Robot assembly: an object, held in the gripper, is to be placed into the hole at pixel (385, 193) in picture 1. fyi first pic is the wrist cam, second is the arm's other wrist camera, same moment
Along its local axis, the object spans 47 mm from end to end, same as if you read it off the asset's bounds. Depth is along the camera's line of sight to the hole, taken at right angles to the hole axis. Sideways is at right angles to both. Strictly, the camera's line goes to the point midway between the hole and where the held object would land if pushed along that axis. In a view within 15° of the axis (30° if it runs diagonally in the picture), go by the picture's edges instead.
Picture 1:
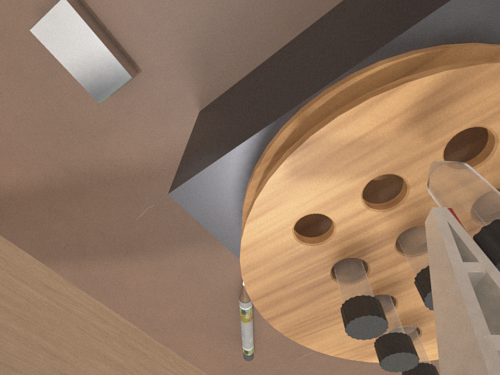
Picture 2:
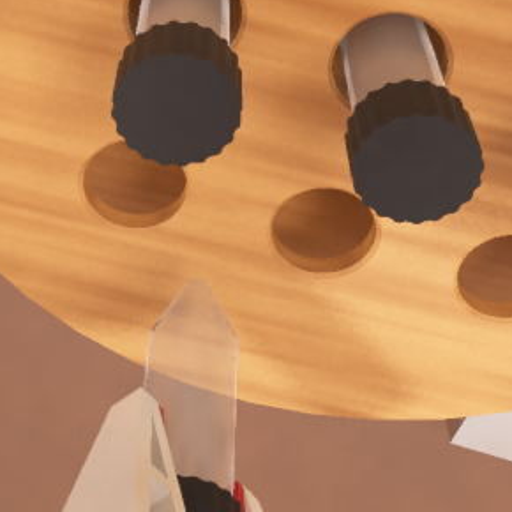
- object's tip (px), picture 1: [435, 164]
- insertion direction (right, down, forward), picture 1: [0.02, -0.57, 0.82]
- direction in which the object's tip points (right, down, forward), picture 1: [0.09, -0.49, 0.87]
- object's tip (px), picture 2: [197, 285]
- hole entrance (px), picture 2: [323, 233]
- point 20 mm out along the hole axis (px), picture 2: [334, 322]
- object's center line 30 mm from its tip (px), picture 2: [185, 457]
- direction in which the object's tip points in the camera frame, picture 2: [0.11, -0.58, 0.81]
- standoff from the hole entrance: 8.4 mm
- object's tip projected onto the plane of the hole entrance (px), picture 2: [198, 250]
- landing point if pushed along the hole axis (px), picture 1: [423, 151]

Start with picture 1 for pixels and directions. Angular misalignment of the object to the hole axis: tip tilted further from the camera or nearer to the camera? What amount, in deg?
further, 7 deg

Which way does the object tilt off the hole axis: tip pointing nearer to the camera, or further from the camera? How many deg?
further, 7 deg

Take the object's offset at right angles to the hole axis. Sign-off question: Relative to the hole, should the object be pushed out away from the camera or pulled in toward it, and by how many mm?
Out away from the camera, 7.4 mm

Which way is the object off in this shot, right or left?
It's off to the right.

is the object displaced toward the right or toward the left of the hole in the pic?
toward the right

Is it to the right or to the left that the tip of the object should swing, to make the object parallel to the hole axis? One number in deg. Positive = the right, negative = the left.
0
